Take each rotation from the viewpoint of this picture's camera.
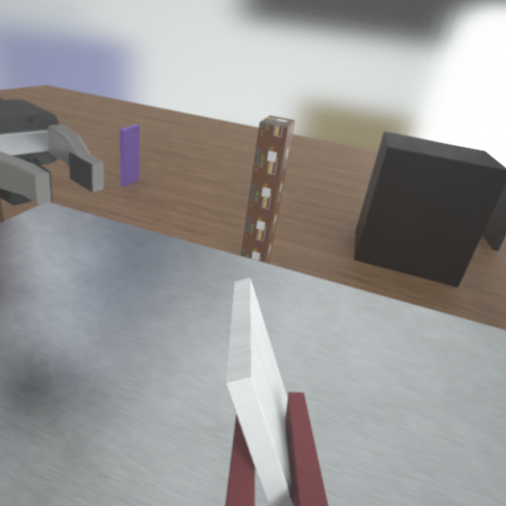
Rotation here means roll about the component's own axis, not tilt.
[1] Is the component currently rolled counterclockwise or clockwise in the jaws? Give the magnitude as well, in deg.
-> counterclockwise, 19°
